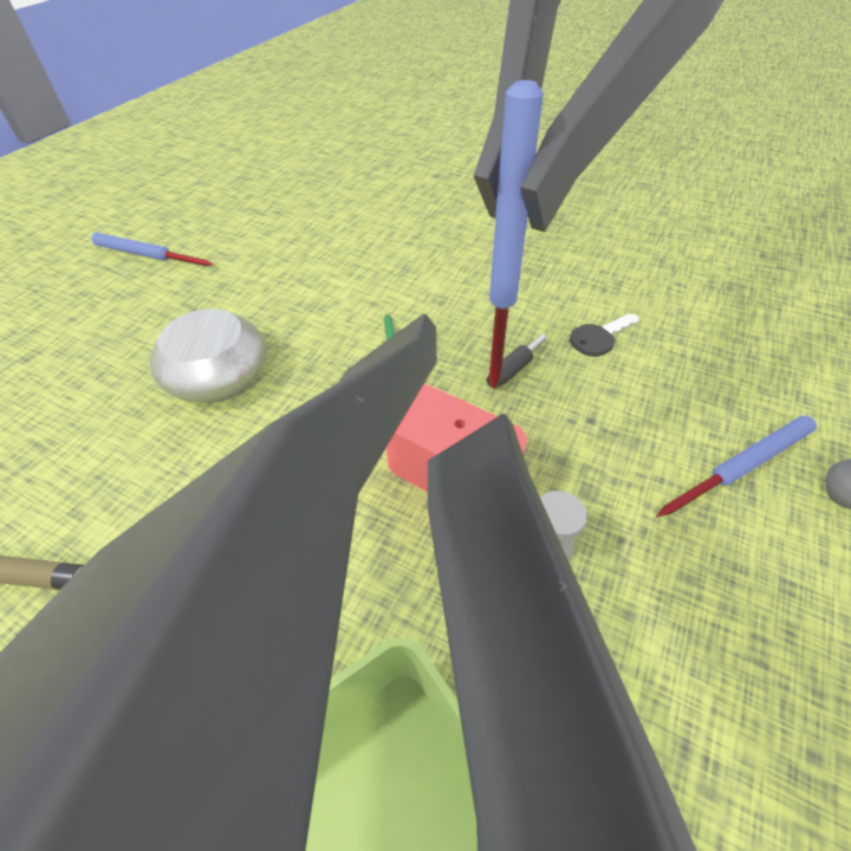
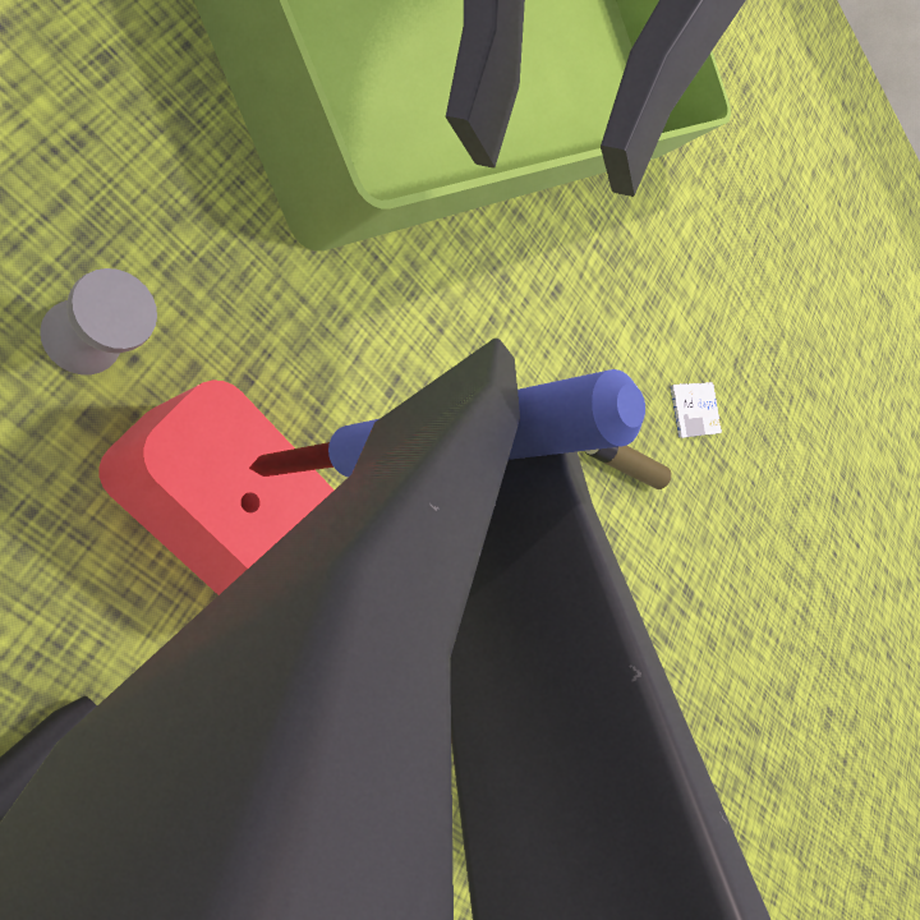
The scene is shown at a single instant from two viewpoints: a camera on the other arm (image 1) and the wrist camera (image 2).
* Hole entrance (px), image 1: [459, 423]
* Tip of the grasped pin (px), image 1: [493, 389]
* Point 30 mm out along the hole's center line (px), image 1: [462, 372]
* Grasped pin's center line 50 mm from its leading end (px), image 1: [505, 271]
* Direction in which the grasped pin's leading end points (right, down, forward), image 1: [0.02, 0.69, 0.72]
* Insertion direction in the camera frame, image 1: [0.02, 0.65, 0.76]
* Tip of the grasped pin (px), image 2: [250, 467]
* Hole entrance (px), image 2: [250, 502]
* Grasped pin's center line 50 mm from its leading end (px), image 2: [384, 446]
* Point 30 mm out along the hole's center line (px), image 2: [313, 489]
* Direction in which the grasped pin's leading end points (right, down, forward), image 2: [-0.63, 0.08, 0.77]
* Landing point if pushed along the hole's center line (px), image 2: [204, 480]
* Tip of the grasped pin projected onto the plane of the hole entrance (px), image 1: [488, 428]

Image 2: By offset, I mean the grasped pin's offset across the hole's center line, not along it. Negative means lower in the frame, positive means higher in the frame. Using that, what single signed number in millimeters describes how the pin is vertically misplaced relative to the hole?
+7.5 mm

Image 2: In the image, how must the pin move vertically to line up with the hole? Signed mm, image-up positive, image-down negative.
-7.5 mm

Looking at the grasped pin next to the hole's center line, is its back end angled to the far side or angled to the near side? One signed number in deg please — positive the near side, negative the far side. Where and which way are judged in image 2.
1

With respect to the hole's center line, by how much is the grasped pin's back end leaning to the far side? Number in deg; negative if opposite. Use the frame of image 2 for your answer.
-1

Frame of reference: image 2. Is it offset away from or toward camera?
Toward

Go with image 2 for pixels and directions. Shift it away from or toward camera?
Away

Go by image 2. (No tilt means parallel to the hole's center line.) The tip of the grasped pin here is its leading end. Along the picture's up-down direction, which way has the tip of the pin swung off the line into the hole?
Upward

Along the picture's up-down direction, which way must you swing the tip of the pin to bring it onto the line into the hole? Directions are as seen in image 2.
Downward
